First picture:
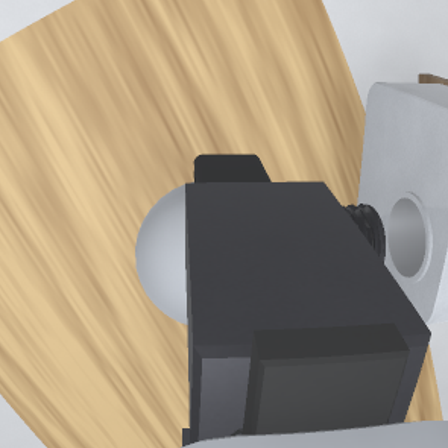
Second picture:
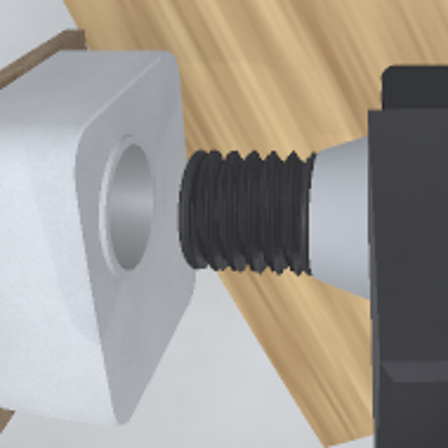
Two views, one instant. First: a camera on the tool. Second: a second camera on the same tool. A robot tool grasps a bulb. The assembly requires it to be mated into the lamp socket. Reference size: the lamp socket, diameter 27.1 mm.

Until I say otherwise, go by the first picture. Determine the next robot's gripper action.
It's lined up and straight, so push it straight in.
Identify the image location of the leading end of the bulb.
(370, 242)
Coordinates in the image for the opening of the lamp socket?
(405, 237)
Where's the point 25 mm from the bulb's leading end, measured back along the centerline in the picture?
(300, 247)
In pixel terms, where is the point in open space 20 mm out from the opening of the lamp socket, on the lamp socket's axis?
(354, 242)
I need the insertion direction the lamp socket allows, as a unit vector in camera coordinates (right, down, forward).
[1.00, -0.04, 0.01]
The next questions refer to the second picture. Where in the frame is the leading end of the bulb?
(194, 209)
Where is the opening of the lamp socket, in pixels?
(132, 207)
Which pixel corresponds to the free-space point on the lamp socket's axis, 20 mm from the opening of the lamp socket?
(222, 212)
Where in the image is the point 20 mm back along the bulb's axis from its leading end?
(289, 213)
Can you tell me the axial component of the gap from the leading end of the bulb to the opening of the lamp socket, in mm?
14
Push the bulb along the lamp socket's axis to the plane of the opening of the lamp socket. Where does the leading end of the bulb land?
(132, 205)
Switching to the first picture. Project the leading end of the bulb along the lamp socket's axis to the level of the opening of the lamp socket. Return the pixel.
(405, 238)
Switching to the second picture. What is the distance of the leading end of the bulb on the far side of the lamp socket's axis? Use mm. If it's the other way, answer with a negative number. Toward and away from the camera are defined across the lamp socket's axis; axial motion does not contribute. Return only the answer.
0
